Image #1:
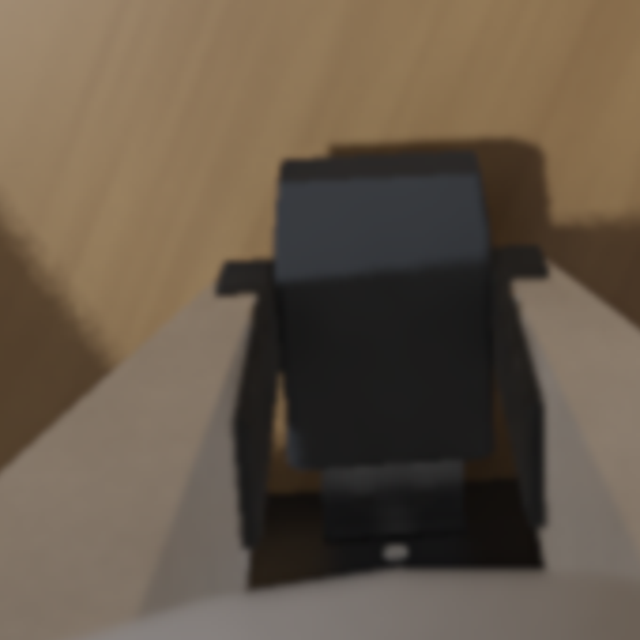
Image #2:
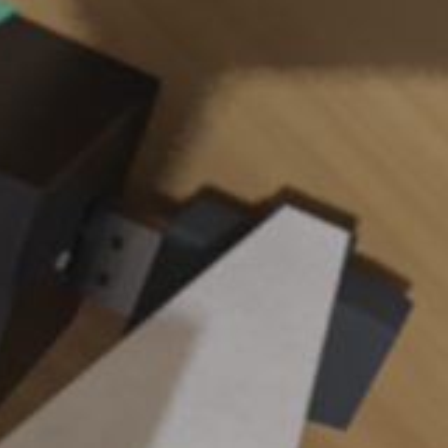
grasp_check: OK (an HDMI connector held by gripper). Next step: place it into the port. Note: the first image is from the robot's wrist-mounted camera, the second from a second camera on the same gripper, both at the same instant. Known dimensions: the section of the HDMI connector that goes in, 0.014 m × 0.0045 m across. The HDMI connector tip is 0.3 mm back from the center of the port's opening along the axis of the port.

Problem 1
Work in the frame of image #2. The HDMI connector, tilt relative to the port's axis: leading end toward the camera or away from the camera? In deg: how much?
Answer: Away, 2°
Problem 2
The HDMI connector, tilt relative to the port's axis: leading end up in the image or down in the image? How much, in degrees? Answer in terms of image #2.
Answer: Up, 2°
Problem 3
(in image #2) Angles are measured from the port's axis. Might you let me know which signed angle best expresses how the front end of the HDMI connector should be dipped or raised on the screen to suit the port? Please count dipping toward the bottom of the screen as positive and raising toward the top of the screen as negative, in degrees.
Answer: +2°
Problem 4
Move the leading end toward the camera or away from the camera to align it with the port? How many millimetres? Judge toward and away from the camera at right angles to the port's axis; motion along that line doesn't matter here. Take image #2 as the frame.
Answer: Away, 0.1 mm
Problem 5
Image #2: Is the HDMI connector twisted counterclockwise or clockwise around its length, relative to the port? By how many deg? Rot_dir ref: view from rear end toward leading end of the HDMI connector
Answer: 0°
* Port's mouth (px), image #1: (394, 526)
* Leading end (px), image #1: (394, 525)
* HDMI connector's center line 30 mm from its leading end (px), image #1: (383, 252)
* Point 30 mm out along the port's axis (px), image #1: (382, 249)
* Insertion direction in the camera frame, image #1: [0.02, 0.97, 0.26]
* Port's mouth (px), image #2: (84, 234)
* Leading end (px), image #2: (86, 235)
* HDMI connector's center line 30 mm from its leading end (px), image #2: (316, 339)
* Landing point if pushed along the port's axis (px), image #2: (84, 234)
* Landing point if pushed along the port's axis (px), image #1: (394, 527)
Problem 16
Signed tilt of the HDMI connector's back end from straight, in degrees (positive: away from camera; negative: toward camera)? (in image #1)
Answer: -3°
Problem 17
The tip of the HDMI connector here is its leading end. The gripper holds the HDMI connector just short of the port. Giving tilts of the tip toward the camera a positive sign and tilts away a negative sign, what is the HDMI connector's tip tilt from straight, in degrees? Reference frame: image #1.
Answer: -3°
